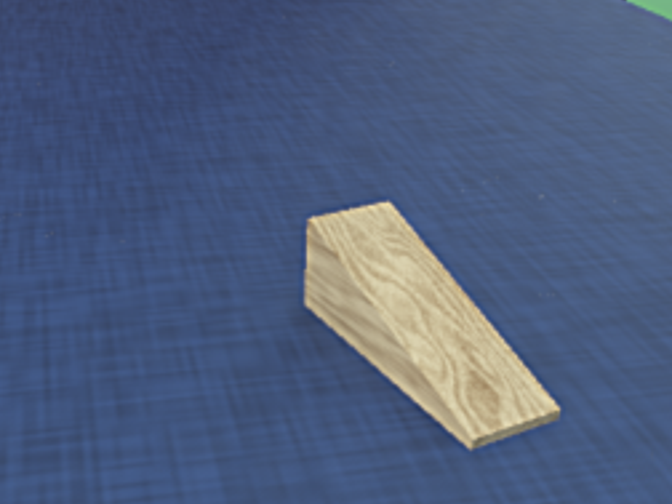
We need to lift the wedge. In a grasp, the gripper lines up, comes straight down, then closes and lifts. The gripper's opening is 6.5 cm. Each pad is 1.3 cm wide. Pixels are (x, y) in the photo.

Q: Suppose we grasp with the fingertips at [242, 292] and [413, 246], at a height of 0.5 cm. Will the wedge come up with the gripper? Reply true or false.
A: false
